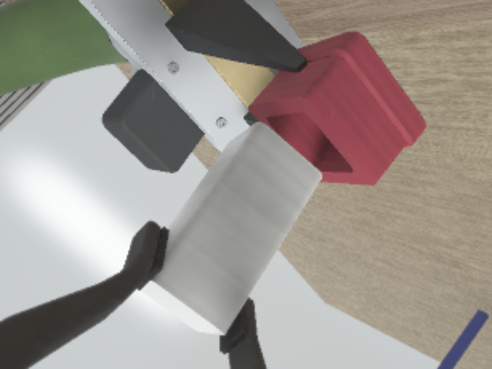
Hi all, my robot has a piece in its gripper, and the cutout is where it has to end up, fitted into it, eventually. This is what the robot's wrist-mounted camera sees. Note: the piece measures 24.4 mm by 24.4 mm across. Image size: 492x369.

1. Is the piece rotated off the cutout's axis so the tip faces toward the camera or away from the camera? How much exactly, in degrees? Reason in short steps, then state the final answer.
If it were straight, the piece would be seen about 71° from end-on
It's seen about 63° from end-on
Its back end leans 71 - 63 = 8° toward the camera, so its tip points away from the camera
Answer: away, 8°
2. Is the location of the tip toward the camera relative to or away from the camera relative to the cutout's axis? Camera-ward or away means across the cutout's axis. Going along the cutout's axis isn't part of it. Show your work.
Tip at (273, 159), cutout at (308, 144)
Gap along the axis ≈ 12.1 mm
Pushed straight in, it lands at (298, 129)
Its miss has a component of 4.8 px toward the camera
Scale that way ≈ 1.33 px/mm
Offset = 4.8 / 1.33 = 3.6 mm
Answer: toward
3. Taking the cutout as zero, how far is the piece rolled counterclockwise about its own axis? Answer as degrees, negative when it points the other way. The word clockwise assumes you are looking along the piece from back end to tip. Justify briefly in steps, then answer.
Across its tip, its midline runs from (242, 132) to (304, 185)
Matched to the cutout, that would run from (245, 130) to (300, 186)
So it's rolled about 10° counterclockwise
Answer: 10
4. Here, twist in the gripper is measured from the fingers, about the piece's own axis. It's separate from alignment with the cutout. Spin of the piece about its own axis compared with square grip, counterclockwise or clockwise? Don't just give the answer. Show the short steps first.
Across its tip, its midline runs from (242, 132) to (304, 185)
Square in the fingers, that would run from (243, 131) to (302, 185)
So it's rolled about 5° counterclockwise
Answer: counterclockwise
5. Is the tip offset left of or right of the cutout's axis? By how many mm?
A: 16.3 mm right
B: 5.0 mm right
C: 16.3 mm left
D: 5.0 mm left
D
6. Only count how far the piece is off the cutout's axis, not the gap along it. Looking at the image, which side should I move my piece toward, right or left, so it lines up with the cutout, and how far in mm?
Right, 5.0 mm
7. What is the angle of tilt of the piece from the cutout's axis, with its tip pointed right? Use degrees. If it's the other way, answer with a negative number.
-6
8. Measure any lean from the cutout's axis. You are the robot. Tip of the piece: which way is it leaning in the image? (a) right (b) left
b
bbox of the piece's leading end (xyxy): [226, 119, 326, 192]
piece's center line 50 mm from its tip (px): (178, 302)
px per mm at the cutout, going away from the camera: 1.3
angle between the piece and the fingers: 52°
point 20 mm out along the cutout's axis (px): (267, 193)
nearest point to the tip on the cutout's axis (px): (284, 173)
